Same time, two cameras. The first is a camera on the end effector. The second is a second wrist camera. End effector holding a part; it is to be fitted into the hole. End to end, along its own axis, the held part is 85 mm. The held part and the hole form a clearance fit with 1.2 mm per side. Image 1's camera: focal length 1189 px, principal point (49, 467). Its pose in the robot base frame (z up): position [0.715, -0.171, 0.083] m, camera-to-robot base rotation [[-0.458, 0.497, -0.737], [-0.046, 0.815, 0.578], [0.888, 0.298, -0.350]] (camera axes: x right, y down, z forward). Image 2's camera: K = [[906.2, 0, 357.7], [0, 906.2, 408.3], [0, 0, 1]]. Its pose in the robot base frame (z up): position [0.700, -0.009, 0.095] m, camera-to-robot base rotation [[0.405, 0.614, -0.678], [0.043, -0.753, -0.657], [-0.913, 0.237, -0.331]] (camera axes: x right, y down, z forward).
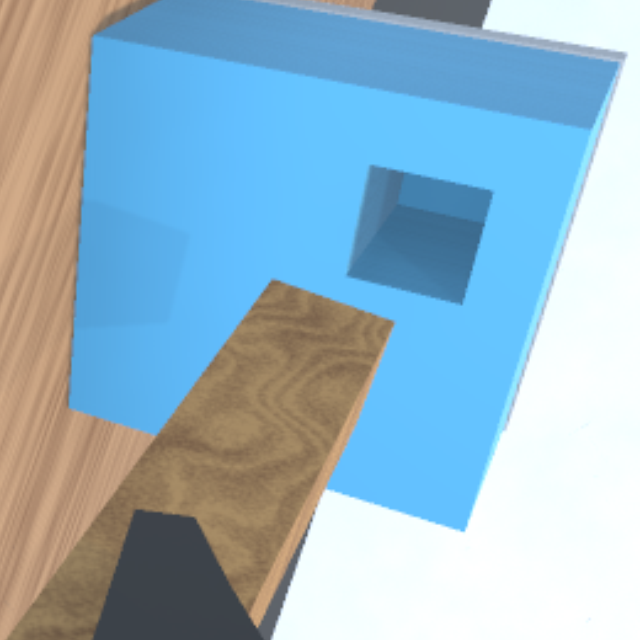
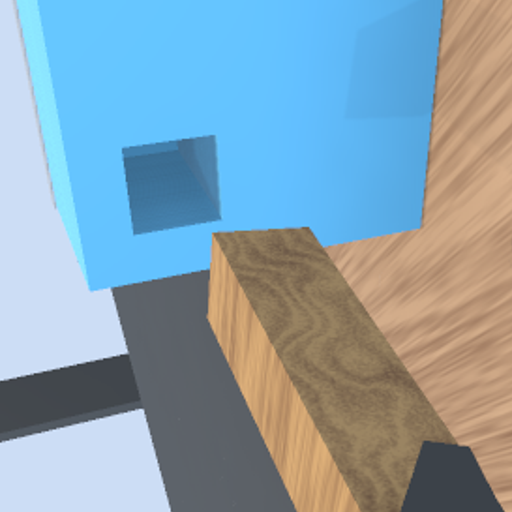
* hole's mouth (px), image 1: (416, 235)
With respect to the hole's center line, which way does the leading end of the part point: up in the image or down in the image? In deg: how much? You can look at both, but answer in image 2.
0.1 degrees up
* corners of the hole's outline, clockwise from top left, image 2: (121, 147), (217, 134), (222, 219), (133, 235)
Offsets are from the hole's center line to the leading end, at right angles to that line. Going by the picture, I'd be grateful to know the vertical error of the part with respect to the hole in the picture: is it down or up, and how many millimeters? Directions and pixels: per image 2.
Up, 2 mm
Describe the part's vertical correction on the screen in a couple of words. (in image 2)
Move it down
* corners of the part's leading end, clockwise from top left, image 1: (277, 282), (390, 322), (353, 418), (247, 378)
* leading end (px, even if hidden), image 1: (316, 351)
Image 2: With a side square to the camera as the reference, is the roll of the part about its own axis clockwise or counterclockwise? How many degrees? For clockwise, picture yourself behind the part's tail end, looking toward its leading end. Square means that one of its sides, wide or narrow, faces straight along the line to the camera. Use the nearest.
29.7 degrees clockwise
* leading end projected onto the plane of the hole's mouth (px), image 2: (191, 170)
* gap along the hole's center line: 39 mm
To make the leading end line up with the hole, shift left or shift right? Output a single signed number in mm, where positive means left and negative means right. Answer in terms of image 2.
4
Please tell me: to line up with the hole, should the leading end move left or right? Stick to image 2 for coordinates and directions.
left
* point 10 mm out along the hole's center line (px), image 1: (400, 259)
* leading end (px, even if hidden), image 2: (256, 271)
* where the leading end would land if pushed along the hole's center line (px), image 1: (388, 245)
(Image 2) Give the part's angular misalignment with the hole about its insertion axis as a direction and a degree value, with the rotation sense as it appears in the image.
clockwise 6.5 deg
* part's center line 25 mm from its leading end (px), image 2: (305, 357)
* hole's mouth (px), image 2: (174, 185)
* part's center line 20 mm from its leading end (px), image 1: (273, 423)
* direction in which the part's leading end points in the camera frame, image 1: [0.43, -0.51, 0.75]
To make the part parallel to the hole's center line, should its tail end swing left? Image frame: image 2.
no
